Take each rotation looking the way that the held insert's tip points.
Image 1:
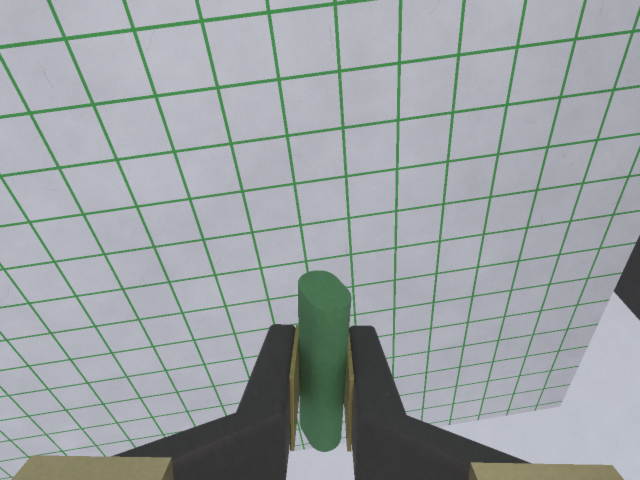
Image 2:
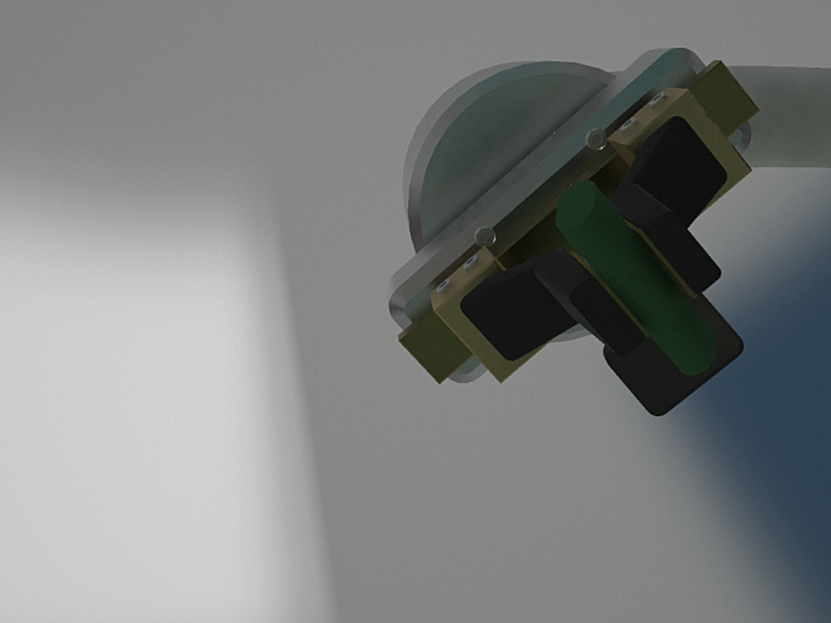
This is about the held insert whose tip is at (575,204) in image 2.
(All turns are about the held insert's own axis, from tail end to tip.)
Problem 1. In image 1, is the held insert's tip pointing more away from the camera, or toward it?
Away
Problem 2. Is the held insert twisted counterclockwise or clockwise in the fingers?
Counterclockwise
